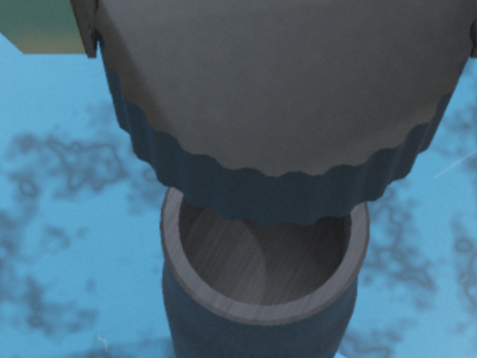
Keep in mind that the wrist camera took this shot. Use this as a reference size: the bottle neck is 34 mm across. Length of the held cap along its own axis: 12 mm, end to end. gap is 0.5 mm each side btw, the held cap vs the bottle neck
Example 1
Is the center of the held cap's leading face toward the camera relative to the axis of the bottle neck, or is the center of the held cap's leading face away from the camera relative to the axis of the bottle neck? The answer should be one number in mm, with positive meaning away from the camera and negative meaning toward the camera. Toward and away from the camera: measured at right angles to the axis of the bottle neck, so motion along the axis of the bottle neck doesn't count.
-0.2
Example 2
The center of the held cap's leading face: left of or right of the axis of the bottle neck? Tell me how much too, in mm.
0.1 mm left
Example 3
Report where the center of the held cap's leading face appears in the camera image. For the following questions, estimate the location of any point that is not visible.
(278, 66)
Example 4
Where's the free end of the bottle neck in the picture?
(265, 222)
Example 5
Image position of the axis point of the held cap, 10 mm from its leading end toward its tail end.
(284, 10)
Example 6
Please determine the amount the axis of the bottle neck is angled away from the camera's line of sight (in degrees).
23
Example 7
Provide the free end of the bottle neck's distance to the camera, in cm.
15.0 cm
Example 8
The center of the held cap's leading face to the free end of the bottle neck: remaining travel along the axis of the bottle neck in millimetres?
43.8 mm
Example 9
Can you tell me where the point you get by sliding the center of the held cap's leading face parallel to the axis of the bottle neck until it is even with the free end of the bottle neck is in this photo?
(264, 223)
